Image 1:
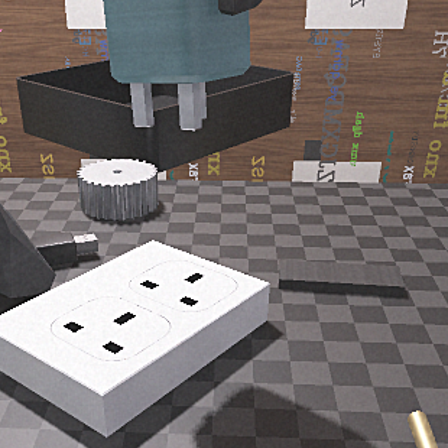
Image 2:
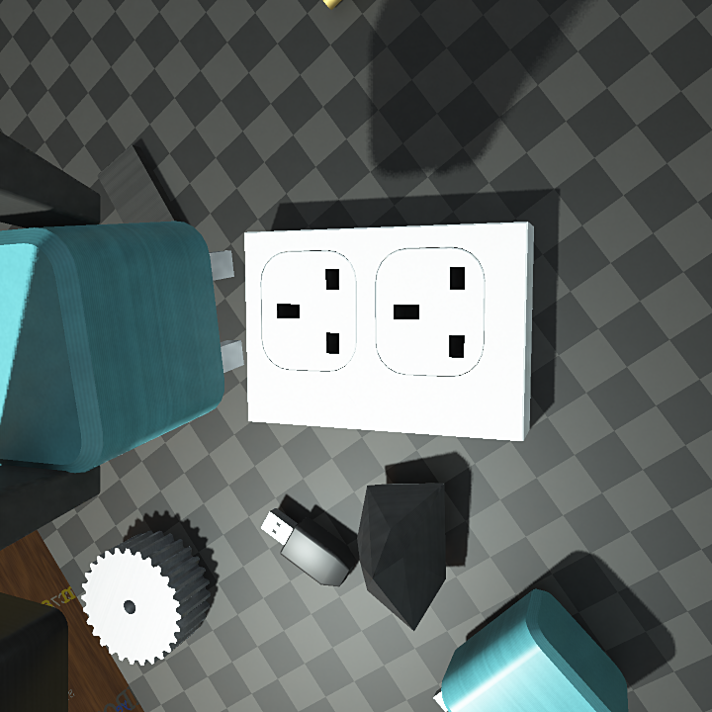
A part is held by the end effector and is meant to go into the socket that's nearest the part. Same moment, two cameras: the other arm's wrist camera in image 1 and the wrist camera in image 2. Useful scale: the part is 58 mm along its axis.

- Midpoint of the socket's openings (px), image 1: [183, 284]
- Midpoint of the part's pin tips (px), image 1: [183, 123]
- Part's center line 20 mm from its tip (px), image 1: [179, 64]
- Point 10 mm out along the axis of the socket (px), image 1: [182, 263]
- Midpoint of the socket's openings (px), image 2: [307, 311]
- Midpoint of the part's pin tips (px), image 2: [200, 309]
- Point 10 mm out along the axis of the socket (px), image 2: [295, 312]
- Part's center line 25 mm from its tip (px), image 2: [132, 325]
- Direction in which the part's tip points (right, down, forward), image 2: [0.39, -0.21, 0.90]
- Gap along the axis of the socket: 69.0 mm
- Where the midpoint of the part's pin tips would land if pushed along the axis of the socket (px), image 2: [311, 303]
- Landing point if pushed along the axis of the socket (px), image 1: [185, 287]
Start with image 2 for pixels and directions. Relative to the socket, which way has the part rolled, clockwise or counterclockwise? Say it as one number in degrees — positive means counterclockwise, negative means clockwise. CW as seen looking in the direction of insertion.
1.8
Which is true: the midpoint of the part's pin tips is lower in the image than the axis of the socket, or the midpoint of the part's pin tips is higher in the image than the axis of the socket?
Higher
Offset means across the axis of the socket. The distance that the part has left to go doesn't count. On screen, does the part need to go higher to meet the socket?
No
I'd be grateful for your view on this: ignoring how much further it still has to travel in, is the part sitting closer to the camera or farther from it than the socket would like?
closer
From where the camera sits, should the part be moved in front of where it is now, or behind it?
behind
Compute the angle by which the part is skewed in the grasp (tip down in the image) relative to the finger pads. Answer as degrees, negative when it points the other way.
-12.0
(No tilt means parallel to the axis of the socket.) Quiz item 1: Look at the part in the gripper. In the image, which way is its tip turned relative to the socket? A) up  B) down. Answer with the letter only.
A
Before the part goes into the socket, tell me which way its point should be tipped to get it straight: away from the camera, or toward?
Away
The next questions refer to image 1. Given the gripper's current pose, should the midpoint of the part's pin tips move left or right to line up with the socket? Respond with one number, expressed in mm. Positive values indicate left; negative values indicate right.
1.0
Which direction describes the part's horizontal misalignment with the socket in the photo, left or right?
Right
